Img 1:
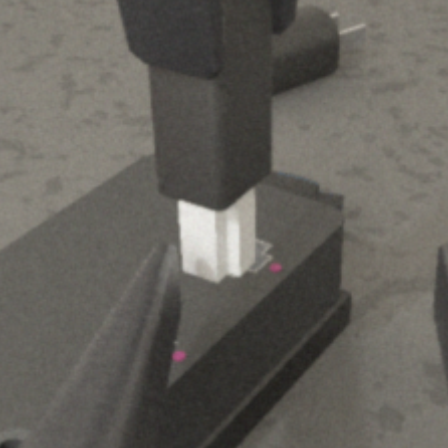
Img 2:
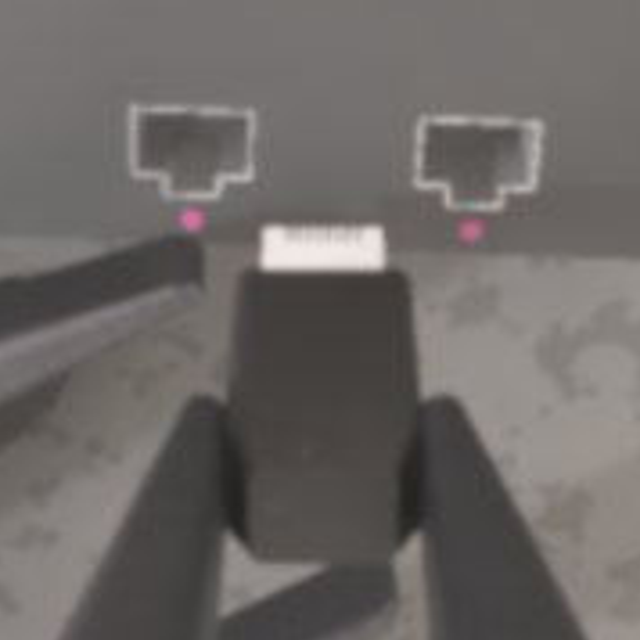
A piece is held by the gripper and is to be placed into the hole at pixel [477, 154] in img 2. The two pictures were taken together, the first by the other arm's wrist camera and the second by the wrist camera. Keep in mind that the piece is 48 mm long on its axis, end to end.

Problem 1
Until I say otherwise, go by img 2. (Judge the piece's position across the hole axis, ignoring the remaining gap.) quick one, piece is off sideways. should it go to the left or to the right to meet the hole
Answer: to the right

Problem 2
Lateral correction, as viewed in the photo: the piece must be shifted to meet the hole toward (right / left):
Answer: Right

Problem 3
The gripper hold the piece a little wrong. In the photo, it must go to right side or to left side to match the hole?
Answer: Right side

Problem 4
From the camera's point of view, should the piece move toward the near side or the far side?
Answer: Toward the near side.

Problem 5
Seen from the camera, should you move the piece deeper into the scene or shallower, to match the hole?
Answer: Shallower

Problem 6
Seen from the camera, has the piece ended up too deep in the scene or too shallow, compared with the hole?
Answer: Too deep
